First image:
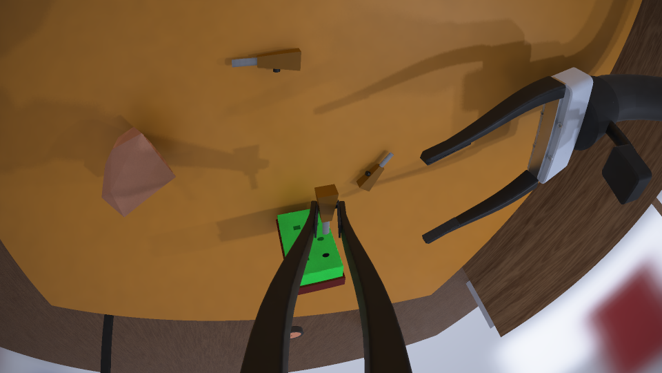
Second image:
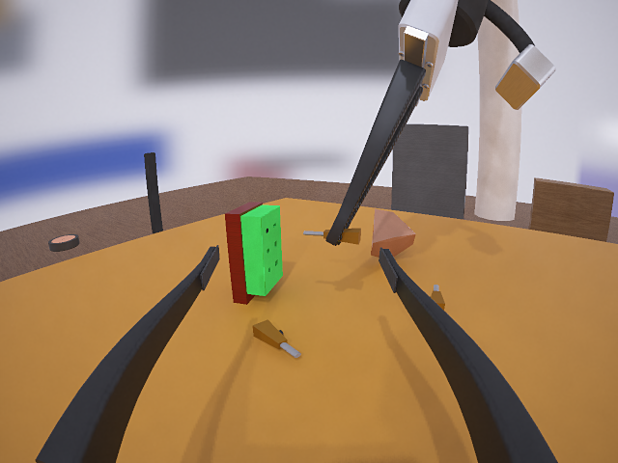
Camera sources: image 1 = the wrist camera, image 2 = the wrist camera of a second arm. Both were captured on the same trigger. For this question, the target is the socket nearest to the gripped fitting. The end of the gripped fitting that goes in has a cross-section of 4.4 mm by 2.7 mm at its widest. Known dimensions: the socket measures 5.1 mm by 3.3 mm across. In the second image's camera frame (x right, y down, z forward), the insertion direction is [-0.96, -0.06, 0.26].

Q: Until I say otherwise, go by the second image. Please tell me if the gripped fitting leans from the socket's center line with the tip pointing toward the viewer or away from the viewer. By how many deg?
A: 0°
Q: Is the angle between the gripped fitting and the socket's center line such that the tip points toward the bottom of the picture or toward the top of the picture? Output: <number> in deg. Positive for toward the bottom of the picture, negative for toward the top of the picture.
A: 0
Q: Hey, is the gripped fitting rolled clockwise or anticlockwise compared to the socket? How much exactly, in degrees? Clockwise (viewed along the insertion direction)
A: Can't tell exactly from this view: somewhere between 20° clockwise and 16° anticlockwise. I'd look again from closer, or from another side.
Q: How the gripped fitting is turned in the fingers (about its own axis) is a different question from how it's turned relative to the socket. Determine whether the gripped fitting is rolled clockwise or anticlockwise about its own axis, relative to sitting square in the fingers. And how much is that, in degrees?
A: Unclear from this view: somewhere between 16° clockwise and 21° anticlockwise. I'd look again from closer, or from another side.
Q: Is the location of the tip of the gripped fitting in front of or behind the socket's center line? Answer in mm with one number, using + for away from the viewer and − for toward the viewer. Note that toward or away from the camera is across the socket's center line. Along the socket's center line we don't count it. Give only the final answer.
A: 0.2
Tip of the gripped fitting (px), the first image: (325, 232)
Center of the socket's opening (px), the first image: (325, 255)
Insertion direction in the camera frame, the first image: [-0.02, 0.72, 0.70]
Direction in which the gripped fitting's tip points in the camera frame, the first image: [-0.03, 0.72, 0.70]
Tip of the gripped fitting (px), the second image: (304, 232)
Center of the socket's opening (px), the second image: (267, 230)
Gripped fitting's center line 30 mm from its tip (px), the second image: (349, 235)
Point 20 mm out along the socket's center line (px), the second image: (295, 232)
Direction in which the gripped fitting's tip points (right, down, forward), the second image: [-0.96, -0.06, 0.27]
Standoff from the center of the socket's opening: 26.0 mm
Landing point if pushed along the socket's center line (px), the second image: (267, 230)
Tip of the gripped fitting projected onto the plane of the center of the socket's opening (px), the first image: (325, 255)
